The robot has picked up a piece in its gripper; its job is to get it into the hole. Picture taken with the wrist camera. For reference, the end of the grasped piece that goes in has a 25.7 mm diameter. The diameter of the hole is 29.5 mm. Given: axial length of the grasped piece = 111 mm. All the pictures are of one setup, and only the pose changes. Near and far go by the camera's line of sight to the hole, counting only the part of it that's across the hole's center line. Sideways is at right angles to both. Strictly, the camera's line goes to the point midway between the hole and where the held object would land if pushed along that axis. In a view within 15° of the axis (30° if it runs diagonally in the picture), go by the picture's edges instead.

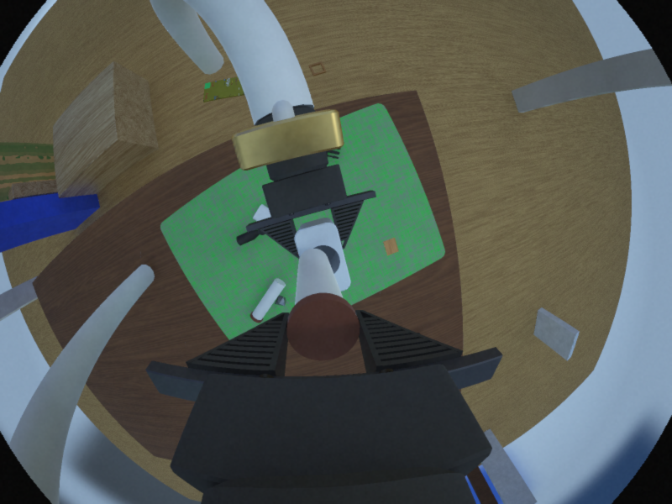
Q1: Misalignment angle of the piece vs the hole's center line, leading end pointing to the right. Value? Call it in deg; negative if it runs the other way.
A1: -3
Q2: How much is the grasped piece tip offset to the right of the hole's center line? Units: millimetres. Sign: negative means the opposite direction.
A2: -8
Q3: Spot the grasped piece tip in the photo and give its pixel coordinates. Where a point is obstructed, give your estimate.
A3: (313, 262)
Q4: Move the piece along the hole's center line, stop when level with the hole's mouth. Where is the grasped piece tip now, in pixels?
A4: (313, 262)
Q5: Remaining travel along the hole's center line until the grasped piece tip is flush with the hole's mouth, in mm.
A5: Hard to tell at this size: probably 0 to 21 mm. A closer look would settle it.

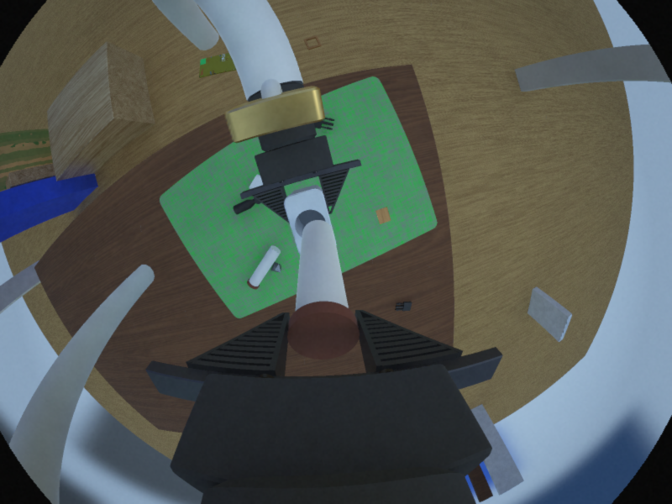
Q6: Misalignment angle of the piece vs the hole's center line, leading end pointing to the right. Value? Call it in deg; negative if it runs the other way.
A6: 0
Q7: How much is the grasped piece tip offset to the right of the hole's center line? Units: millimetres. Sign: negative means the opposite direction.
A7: 7
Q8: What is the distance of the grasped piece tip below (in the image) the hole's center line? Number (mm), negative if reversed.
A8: 1
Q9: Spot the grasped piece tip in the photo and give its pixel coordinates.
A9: (317, 234)
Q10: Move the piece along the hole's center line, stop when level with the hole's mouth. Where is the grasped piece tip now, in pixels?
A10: (317, 225)
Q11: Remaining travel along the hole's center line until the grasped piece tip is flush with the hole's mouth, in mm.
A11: Hard to tell from nearly end-on: probably 26 to 49 mm. A look from the side would help.

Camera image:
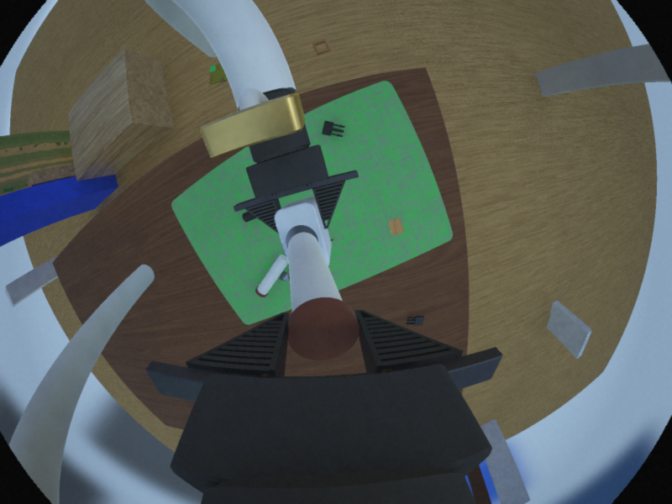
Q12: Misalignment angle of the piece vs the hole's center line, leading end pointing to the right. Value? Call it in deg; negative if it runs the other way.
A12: -13
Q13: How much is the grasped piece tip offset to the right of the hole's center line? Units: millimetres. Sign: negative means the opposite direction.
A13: 3
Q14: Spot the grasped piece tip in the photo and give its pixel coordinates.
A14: (303, 246)
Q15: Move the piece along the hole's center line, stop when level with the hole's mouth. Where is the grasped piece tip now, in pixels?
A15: (305, 242)
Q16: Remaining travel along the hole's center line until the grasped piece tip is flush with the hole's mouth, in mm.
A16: Hard to tell at this size: probably 10 to 32 mm. A closer look would settle it.
